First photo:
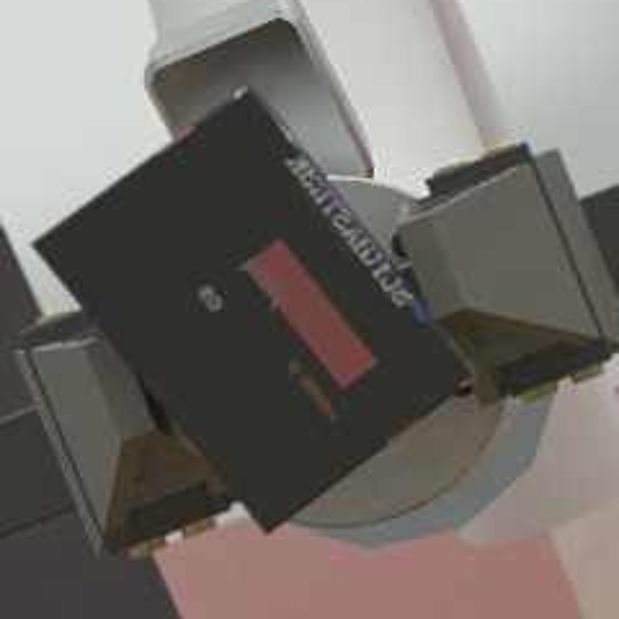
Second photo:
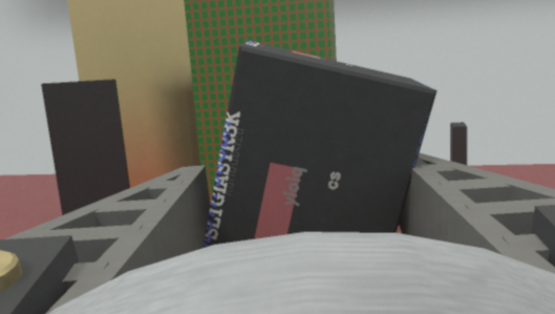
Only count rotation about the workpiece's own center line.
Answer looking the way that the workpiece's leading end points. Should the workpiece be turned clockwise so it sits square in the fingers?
no
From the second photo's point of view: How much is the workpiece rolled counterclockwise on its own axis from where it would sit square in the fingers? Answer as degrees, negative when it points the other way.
-16
